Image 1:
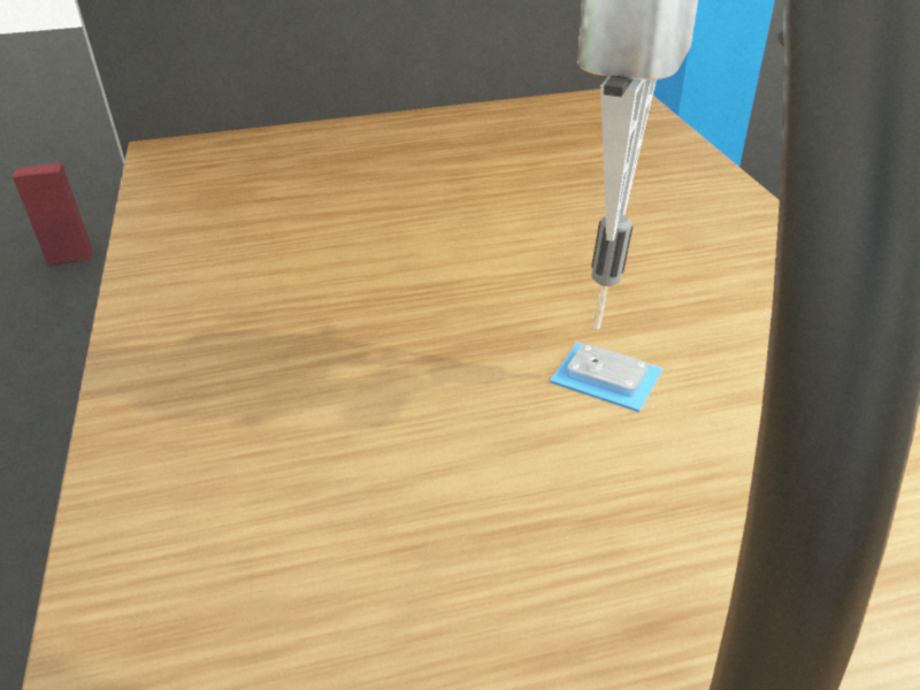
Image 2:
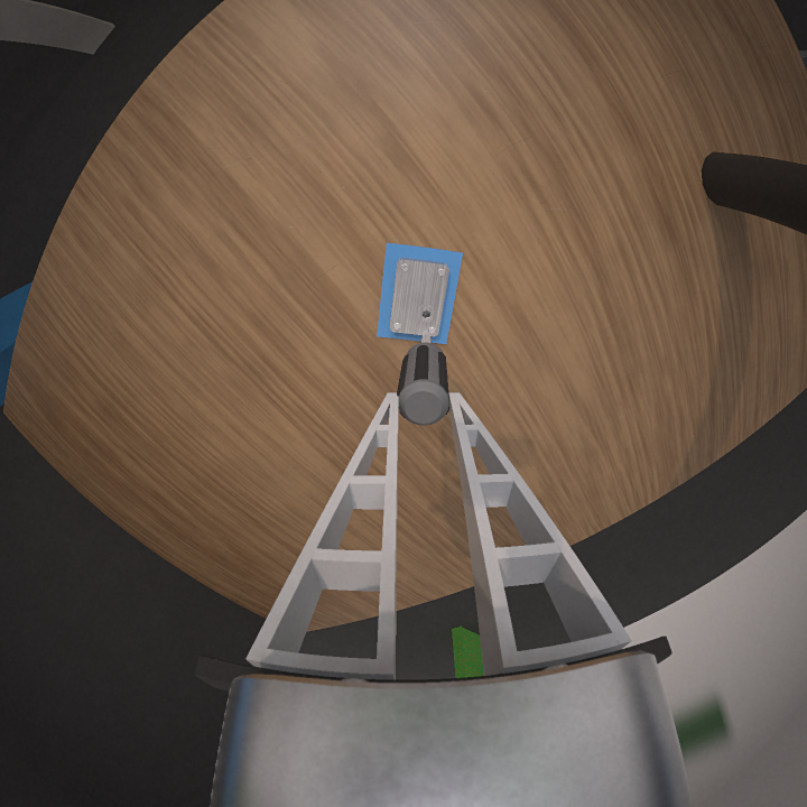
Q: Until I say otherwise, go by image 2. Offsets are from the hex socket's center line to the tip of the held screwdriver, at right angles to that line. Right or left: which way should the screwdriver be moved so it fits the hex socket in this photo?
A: right

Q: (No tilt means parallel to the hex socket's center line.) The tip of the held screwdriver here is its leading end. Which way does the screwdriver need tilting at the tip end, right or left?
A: Left

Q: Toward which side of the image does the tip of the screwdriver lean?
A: Right

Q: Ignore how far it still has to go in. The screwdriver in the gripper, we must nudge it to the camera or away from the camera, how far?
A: To the camera, 1.9 mm.

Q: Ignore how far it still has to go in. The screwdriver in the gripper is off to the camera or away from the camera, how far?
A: Away from the camera, 1.9 mm.

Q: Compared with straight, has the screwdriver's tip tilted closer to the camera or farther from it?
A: Farther from the camera.

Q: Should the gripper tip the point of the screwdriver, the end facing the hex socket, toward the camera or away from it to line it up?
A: Toward the camera

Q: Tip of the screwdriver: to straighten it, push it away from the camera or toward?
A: Toward
